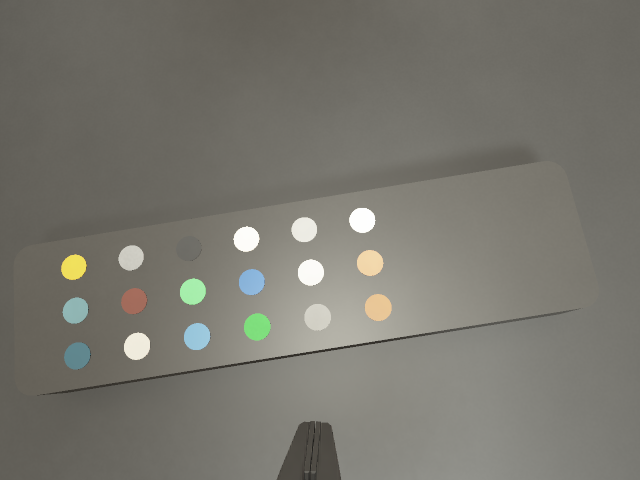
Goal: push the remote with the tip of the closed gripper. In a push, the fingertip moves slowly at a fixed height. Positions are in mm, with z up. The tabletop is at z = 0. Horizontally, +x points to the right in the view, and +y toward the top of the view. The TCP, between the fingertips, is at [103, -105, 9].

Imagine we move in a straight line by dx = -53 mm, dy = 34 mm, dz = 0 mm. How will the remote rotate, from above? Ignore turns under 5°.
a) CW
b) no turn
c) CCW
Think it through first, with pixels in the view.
The push goes from [315, 428] to [128, 300].
In the view, it goes mostly left.
The center of mass is at [298, 280].
The push's line passes below the center of mass.
Pushing left, below the center of mass, turns it clockwise.
Answer: a

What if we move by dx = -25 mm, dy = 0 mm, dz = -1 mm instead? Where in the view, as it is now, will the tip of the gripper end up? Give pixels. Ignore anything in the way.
[221, 427]

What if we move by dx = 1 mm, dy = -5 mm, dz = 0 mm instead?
[317, 449]
